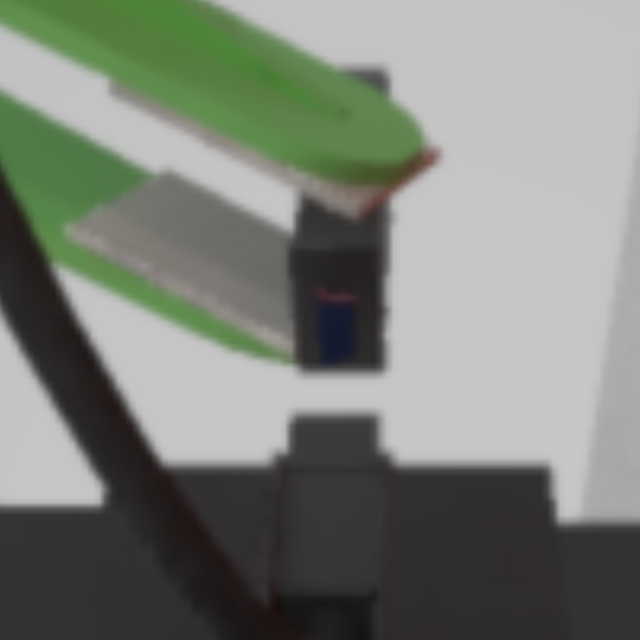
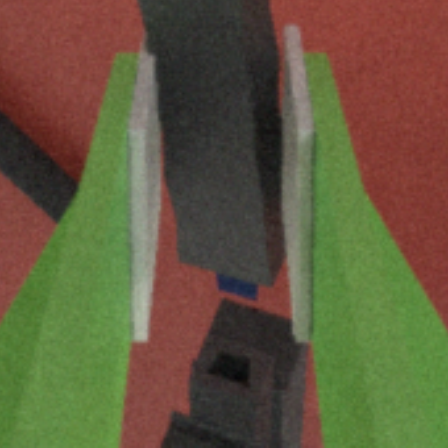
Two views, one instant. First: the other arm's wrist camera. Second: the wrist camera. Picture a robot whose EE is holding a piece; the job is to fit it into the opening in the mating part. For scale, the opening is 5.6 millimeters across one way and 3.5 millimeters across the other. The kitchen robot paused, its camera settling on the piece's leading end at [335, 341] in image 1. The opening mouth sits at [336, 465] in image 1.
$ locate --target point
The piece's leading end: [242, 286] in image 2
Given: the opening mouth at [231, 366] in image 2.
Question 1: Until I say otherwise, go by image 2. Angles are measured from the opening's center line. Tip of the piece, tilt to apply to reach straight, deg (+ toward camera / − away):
-2°
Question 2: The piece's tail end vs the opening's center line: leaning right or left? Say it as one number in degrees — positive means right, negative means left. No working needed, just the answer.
-5
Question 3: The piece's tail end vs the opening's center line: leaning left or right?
Left
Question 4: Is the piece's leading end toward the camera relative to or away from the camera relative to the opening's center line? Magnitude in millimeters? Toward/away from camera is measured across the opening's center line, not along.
1.1 mm toward
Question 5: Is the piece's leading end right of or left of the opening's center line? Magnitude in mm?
1.2 mm right
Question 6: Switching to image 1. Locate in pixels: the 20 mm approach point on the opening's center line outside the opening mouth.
[343, 346]
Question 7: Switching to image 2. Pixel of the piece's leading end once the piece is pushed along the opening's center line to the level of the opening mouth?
[240, 374]
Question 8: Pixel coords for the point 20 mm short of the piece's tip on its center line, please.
[227, 169]
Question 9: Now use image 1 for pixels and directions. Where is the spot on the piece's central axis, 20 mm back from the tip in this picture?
[342, 261]
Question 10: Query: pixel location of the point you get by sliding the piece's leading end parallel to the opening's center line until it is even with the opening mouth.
[328, 448]
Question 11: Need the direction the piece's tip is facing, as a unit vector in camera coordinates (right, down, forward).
[0.00, 0.48, -0.88]
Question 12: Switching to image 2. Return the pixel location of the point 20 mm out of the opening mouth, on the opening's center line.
[232, 268]
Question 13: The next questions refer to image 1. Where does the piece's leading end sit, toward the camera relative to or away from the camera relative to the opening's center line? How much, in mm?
1.5 mm toward
